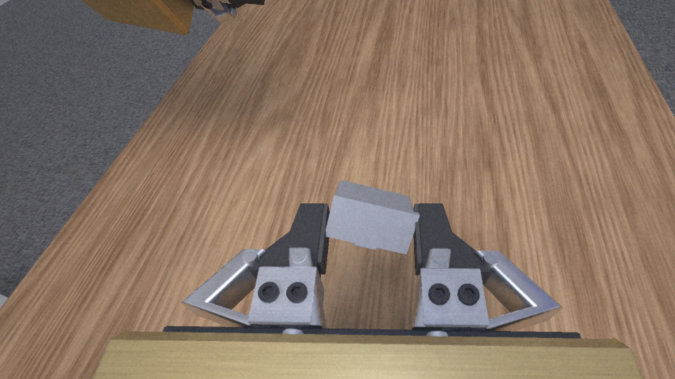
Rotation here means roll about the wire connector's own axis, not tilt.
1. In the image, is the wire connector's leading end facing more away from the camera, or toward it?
away
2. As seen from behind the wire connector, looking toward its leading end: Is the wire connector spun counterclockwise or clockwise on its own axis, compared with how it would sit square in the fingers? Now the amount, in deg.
15 deg clockwise
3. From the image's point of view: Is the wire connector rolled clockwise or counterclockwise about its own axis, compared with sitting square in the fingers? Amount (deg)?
15 deg clockwise
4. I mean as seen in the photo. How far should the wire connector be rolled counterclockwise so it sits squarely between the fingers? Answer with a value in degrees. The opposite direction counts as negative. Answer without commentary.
15
